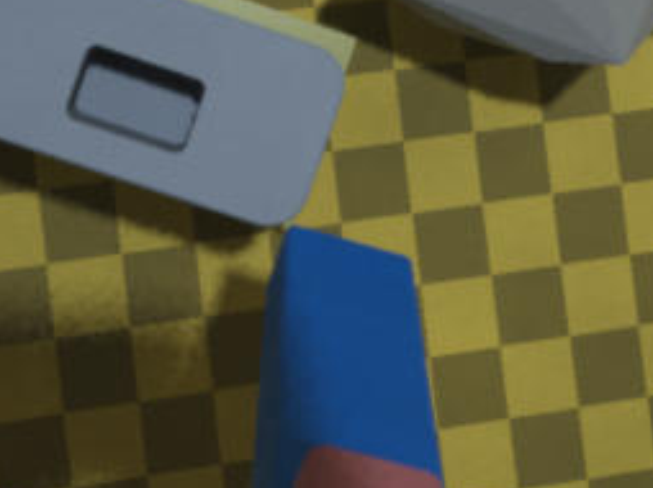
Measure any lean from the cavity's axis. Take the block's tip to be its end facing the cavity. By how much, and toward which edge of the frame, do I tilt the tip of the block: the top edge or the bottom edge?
17° toward the bottom edge
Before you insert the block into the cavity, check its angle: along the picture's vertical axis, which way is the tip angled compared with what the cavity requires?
Up
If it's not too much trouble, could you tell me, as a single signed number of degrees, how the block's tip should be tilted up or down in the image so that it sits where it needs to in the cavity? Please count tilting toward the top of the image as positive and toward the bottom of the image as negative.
-17°
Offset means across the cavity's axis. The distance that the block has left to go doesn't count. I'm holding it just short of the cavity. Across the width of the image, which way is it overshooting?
To the right.
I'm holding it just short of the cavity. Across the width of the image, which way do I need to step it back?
To the left.
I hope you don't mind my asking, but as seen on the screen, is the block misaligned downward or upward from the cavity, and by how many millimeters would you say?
Downward, 21.9 mm
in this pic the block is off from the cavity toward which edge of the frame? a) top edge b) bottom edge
b
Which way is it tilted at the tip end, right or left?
right
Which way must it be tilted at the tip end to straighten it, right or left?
left
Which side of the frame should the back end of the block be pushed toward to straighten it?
Right
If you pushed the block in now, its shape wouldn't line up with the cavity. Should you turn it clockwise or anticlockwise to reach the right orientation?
Turn it clockwise.
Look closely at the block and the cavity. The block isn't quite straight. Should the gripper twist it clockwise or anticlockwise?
clockwise
